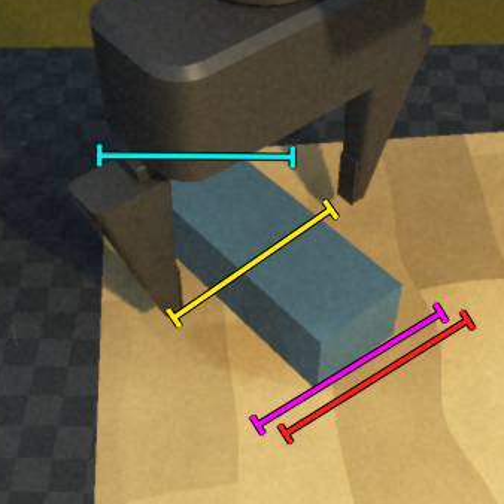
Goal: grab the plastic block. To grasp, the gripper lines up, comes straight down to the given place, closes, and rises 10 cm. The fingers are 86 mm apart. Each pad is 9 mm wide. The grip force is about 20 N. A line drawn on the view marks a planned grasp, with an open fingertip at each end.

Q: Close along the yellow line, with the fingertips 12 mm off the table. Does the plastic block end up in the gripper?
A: Yes
